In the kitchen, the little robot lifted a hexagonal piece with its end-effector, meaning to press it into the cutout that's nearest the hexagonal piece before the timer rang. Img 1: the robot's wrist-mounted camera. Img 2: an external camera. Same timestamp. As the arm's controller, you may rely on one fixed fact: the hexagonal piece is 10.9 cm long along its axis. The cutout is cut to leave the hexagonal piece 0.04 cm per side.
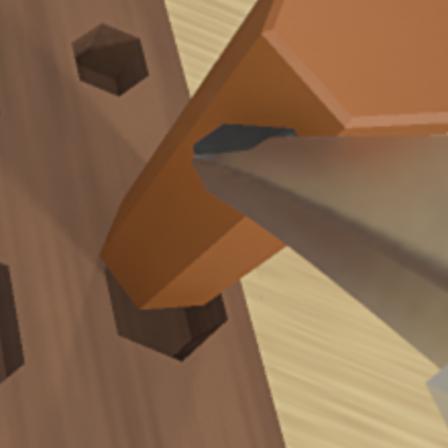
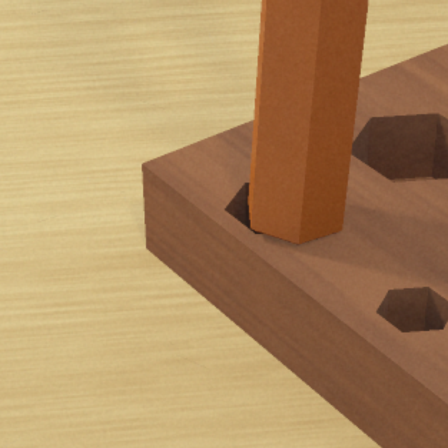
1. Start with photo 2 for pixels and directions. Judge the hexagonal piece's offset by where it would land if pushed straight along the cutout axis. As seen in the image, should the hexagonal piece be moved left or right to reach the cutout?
Left
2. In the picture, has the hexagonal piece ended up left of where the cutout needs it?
No
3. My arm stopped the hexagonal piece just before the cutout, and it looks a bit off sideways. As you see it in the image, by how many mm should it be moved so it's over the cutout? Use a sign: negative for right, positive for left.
+5.4 mm
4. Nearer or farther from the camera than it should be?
nearer
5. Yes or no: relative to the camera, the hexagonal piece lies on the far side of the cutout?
No
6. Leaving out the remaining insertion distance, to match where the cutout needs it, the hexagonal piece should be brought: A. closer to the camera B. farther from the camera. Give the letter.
B
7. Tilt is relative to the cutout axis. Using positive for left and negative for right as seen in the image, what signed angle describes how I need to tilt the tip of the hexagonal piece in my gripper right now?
-3.1°
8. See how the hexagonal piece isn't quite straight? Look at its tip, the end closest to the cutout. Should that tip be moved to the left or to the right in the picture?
Right
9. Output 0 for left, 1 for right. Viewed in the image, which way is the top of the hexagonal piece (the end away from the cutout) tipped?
1
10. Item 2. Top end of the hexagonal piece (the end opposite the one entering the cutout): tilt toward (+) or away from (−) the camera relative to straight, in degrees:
-2.7°
